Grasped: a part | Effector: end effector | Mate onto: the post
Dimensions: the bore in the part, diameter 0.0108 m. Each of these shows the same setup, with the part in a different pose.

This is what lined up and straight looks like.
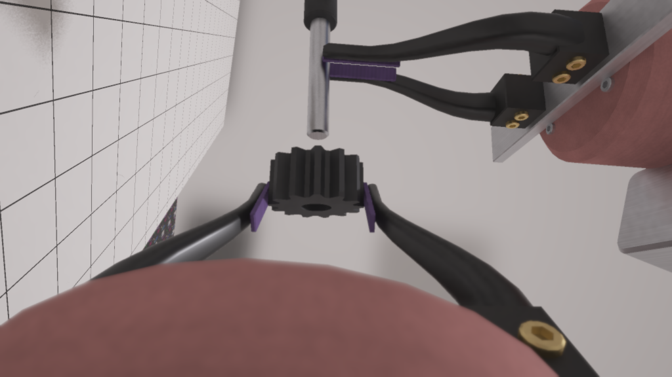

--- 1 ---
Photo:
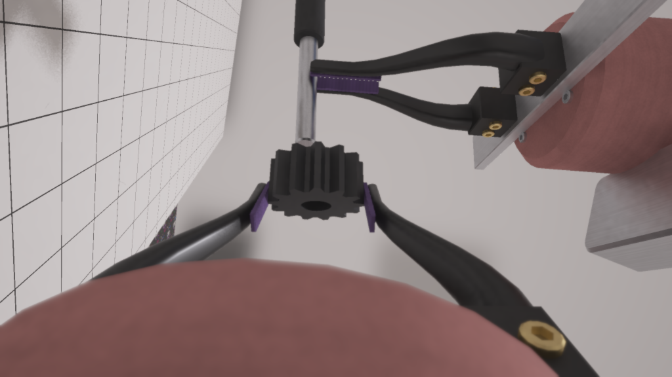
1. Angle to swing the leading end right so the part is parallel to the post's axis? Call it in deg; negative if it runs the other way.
0
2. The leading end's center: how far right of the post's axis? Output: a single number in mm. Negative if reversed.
4.8
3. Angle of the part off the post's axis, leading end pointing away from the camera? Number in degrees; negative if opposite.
3

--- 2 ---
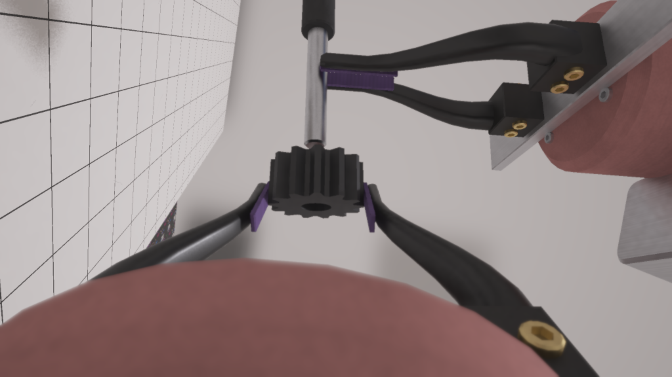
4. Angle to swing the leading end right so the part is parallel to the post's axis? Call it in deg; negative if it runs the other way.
0
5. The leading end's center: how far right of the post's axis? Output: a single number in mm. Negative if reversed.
0.9
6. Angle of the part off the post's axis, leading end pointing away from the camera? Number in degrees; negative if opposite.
1

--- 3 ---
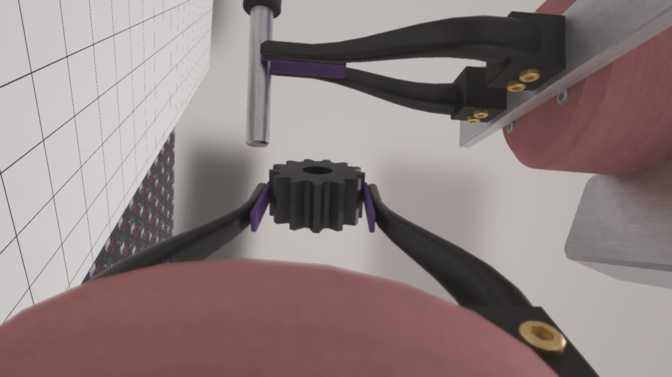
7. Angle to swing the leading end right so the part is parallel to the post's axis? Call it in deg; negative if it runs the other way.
1
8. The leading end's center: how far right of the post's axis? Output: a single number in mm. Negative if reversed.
21.4
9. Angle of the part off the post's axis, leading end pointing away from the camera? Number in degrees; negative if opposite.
-25

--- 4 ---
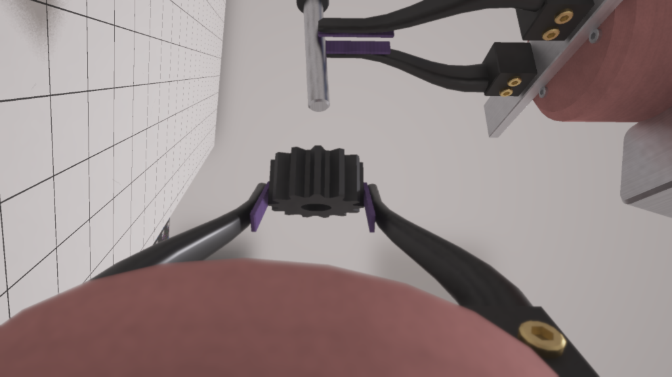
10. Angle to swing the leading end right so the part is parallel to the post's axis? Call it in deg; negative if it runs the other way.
-4
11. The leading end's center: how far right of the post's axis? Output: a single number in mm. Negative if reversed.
-1.9
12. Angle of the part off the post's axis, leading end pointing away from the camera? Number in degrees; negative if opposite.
-3

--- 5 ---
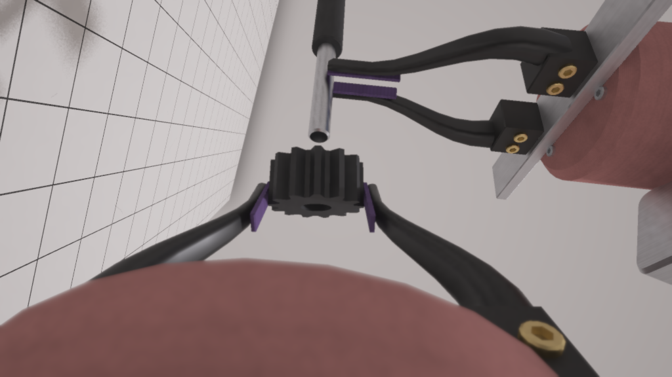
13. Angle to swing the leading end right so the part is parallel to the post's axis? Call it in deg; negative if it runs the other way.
4
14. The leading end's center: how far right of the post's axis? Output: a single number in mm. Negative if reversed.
0.3
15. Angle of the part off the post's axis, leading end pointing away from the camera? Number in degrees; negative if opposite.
-14

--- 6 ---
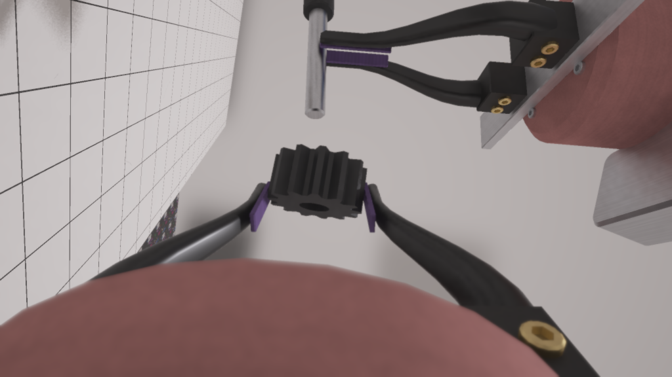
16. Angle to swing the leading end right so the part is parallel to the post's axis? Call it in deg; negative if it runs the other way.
-7
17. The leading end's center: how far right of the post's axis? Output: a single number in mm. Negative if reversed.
3.1
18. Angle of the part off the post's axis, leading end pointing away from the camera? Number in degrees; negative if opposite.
-1
